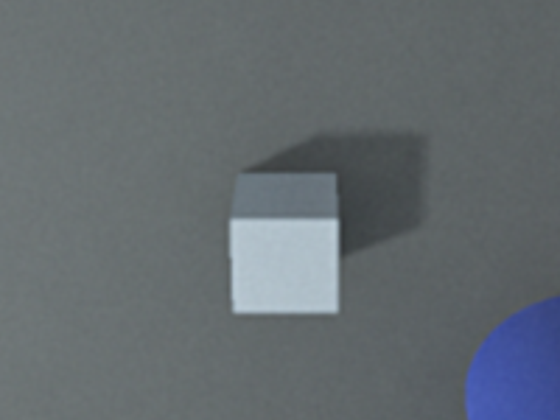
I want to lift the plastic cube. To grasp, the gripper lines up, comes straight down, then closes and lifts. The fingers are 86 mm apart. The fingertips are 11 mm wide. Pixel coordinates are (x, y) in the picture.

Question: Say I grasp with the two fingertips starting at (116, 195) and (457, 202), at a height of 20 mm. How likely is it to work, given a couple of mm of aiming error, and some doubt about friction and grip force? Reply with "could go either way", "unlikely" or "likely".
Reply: could go either way
